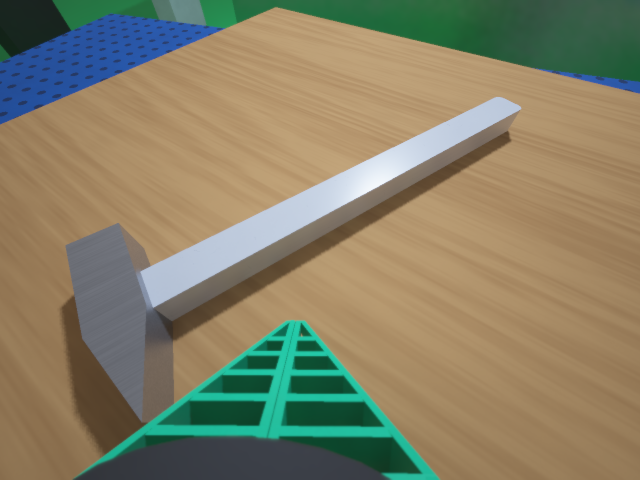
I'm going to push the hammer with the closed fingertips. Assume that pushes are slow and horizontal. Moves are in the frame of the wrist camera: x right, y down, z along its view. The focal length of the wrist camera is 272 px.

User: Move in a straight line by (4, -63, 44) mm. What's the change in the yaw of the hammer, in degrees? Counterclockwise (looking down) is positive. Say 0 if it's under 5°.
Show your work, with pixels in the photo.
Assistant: The push goes from (295, 325) to (310, 182).
In the photo, it goes mostly up.
The center of mass is at (177, 276).
The push's line passes right of the center of mass.
Pushing up, right of the center of mass, turns it counterclockwise.
Answer: 17
